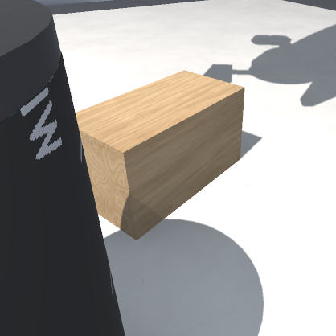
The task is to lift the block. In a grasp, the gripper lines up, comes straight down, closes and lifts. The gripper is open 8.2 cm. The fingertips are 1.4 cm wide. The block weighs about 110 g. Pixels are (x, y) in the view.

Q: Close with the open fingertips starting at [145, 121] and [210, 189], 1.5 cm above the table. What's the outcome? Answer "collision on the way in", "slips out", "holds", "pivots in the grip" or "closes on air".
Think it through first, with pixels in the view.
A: Way in: clear.
The fingers overlap it by 3.3 cm from their tips.
Width at the pads: 5.6 cm
Once gripped, the pads press on it about 10° from head-on.
Weight: about 110 g
Center of mass: [164, 142], 0.7 cm horizontally from the middle of where it's gripped
The pads can hold that.
Answer: holds
